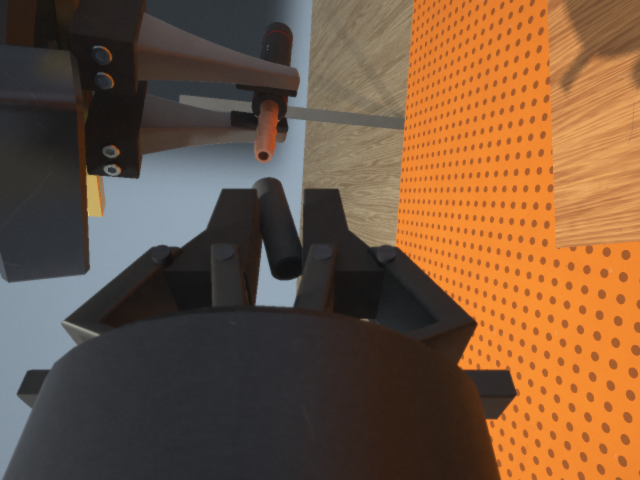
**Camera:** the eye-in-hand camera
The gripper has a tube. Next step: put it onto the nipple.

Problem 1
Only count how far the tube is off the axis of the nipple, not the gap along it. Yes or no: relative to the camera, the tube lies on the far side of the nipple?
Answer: Yes
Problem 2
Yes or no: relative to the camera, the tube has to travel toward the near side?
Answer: Yes
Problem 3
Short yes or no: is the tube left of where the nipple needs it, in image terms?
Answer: No
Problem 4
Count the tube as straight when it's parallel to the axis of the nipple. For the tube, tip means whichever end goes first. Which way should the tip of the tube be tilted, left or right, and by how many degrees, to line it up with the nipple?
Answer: Right, 14 degrees
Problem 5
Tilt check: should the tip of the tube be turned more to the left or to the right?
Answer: right
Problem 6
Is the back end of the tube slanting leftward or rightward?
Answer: It slants rightward.
